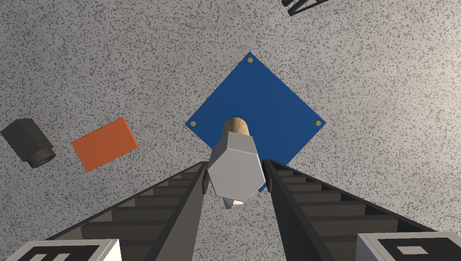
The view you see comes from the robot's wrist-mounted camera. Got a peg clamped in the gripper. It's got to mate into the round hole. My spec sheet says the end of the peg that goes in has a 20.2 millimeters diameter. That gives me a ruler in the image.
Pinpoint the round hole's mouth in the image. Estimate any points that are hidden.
(235, 127)

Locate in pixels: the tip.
(235, 128)

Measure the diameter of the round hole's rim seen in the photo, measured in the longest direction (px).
24 px

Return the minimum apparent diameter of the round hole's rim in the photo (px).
24 px

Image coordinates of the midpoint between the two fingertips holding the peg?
(236, 165)

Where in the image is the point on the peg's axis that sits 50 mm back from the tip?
(235, 144)

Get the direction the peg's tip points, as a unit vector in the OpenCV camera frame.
[0.02, -0.21, 0.98]

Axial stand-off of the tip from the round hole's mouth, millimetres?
Unclear from nearly end-on: probably 1 to 25 mm. A look from the side would settle it.

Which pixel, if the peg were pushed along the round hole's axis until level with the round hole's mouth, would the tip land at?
(235, 127)

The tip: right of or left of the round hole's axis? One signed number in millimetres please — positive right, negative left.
0.0

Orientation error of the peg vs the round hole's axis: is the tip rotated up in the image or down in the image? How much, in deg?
up, 8 degrees

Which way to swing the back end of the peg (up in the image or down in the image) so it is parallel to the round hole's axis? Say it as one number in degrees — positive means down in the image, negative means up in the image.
-8

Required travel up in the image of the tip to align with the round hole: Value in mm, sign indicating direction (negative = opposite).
0.2

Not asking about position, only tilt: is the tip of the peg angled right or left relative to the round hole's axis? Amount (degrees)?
0 degrees
